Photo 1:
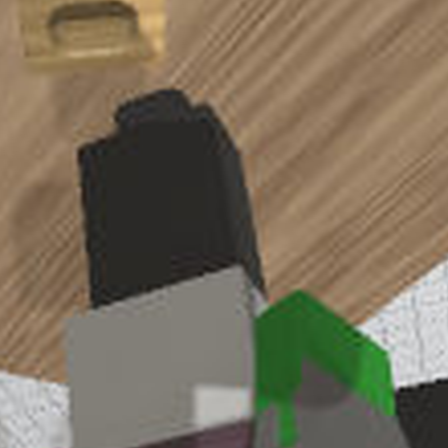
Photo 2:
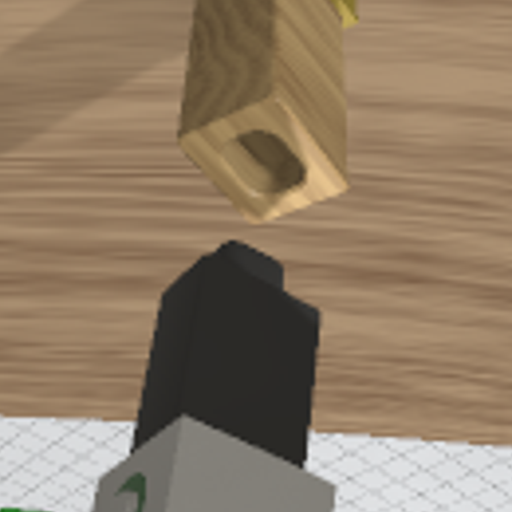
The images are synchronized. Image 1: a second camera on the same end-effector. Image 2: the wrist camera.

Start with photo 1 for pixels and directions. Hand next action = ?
Tilt the held piece's rear end 4° nearer to the camera, pivoting on its tip. Roll it 24° clockwise, as seen from its rear end. Shift the held piece 0.0072 m to the left and 0.0081 m nearer to the camera. Then guide it straight in.
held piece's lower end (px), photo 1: [153, 110]
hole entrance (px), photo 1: [93, 28]
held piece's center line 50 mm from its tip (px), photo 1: [194, 412]
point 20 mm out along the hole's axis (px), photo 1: [104, 122]
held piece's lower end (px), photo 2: [246, 263]
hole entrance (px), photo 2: [263, 165]
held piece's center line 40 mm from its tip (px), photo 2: [212, 491]
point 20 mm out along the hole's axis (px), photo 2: [257, 261]
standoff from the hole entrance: 0.0111 m
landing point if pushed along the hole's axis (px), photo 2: [250, 213]
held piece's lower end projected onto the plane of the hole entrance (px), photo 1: [145, 60]
